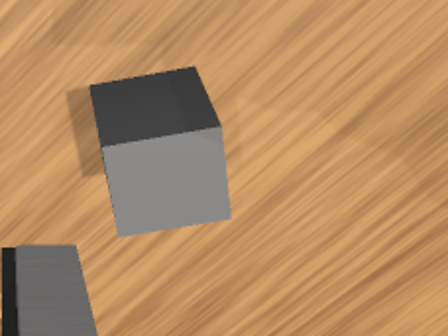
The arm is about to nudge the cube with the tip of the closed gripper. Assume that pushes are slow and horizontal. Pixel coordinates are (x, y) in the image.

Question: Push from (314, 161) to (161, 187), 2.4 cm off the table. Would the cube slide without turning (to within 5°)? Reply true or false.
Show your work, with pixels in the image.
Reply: In the image, it goes mostly left.
The center of mass is at (157, 149). Projected to the push's height, it's at (161, 163).
The push's line passes below the center of mass.
Pushing left, below the center of mass, turns it clockwise.
Answer: false
